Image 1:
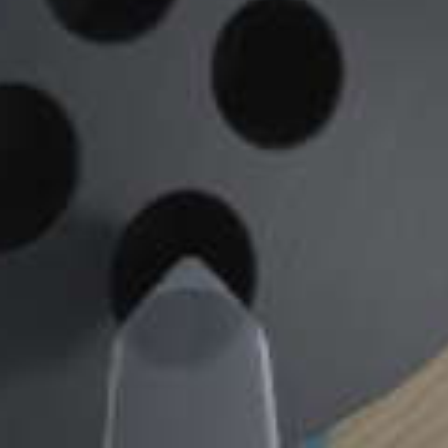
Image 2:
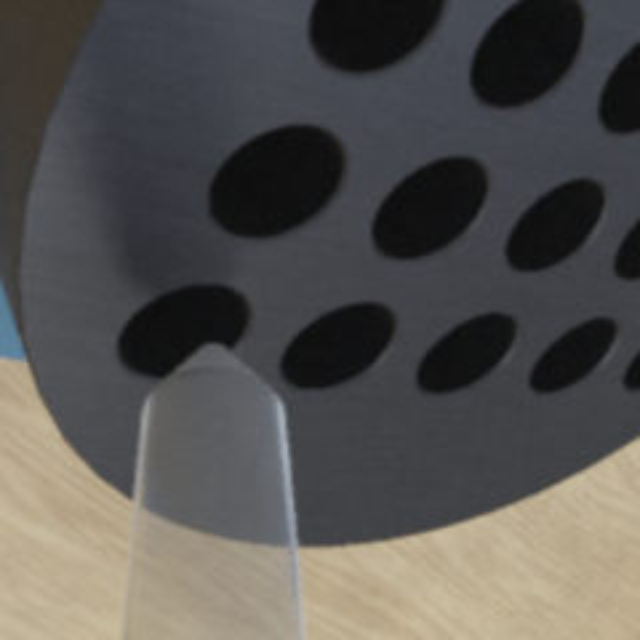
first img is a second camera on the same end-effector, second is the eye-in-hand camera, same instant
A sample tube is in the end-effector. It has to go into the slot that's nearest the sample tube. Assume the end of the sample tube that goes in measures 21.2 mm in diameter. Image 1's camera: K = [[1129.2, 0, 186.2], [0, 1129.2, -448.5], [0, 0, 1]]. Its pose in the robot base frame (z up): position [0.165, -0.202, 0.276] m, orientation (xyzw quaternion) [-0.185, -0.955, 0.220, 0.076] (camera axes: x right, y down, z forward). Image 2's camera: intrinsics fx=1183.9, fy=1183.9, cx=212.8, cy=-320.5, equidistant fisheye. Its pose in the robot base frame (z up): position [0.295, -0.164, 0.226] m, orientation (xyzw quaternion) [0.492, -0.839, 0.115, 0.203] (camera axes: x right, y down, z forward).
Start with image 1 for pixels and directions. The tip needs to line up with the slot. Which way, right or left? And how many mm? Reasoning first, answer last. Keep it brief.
Tip at (190, 275), slot at (184, 277)
Gap along the axis ≈ 7.4 mm
Pushed straight in, it lands at (176, 262)
Its miss has a component of 8.5 px left
Scale that way ≈ 6.13 px/mm
Offset = 8.5 / 6.13 = 1.4 mm
=> 1.4 mm right
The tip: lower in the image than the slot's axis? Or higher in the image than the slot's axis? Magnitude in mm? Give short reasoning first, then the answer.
Tip at (190, 275), slot at (184, 277)
Gap along the axis ≈ 7.4 mm
Pushed straight in, it lands at (176, 262)
Its miss has a component of 15.6 px up in the image
Scale that way ≈ 7.37 px/mm
Offset = 15.6 / 7.37 = 2.1 mm
=> 2.1 mm higher
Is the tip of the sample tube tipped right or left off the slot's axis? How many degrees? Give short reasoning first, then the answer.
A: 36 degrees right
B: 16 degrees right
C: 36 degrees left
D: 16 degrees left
Tip at (190, 275)
20 mm back along its center line: (191, 371)
If it were straight, that would be at (234, 314)
The difference has a component of 39.9 px left
At about 7.12 px/mm, that's 39.9 / 7.12 = 5.6 mm
Its rear end leans asin(5.6 / 20) = 16° that way, so its tip points right
=> B
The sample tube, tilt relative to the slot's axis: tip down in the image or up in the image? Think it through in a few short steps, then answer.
Tip at (190, 275)
20 mm back along its center line: (191, 371)
If it were straight, that would be at (234, 314)
The difference has a component of 57.3 px down in the image
At about 8.77 px/mm, that's 57.3 / 8.77 = 6.5 mm
Its rear end leans asin(6.5 / 20) = 19° that way, so its tip points up in the image
=> up
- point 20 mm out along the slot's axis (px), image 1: (226, 315)
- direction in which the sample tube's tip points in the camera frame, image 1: [0.00, 0.00, 1.00]
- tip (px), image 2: (213, 356)
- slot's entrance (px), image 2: (186, 335)
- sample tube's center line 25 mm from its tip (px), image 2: (213, 444)
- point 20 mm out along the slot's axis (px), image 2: (228, 419)
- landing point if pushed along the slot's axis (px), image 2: (197, 327)
